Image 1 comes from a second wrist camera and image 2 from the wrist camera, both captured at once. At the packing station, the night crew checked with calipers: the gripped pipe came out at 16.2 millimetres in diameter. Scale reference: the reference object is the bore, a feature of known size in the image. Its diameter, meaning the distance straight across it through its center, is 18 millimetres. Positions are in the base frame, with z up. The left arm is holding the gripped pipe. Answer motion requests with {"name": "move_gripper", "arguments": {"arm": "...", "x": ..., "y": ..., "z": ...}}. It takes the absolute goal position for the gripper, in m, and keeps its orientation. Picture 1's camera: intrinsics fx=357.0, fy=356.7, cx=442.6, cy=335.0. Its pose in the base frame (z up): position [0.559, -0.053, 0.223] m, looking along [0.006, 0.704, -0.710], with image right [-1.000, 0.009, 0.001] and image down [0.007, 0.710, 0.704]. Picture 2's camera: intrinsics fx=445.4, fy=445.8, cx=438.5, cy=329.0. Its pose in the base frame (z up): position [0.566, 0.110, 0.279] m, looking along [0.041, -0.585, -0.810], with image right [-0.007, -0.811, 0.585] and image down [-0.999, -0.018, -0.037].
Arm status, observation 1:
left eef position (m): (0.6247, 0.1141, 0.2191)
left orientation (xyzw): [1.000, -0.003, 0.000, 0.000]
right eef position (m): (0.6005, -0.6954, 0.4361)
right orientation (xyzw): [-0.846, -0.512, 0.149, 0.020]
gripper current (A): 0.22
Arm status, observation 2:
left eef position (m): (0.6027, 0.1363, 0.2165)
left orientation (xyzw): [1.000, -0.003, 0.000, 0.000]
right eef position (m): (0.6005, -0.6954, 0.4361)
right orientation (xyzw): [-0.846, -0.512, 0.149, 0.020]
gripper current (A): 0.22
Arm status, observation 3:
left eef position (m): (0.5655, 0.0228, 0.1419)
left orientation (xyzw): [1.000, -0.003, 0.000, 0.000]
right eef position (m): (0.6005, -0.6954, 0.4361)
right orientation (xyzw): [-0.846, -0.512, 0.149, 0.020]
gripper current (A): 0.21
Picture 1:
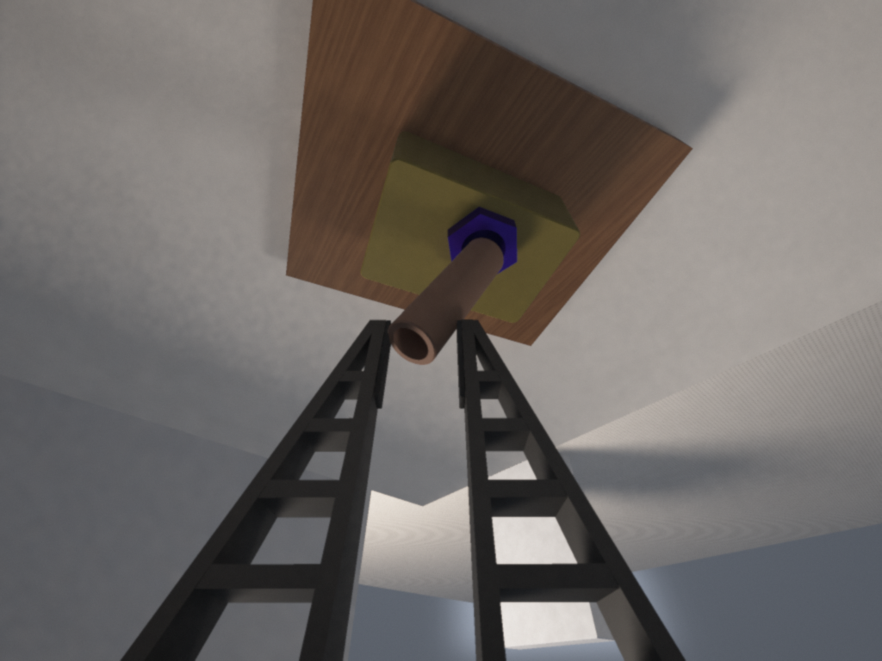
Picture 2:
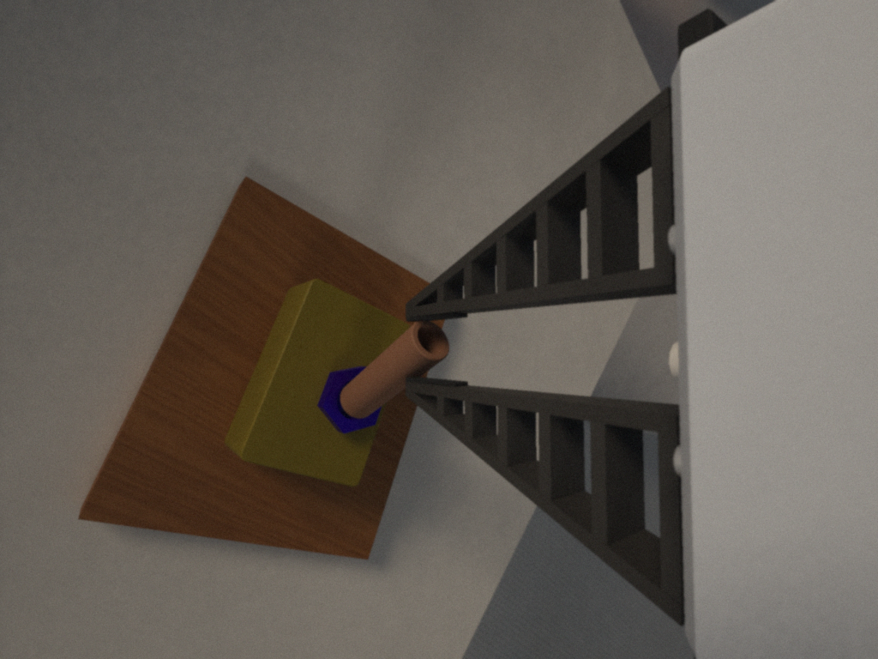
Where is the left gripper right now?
(0.5655, 0.0228, 0.1419)
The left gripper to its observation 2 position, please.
{"name": "move_gripper", "arguments": {"arm": "left", "x": 0.6027, "y": 0.1363, "z": 0.2165}}
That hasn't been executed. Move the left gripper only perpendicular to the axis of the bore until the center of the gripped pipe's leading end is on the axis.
{"name": "move_gripper", "arguments": {"arm": "left", "x": 0.5655, "y": 0.0218, "z": 0.1419}}
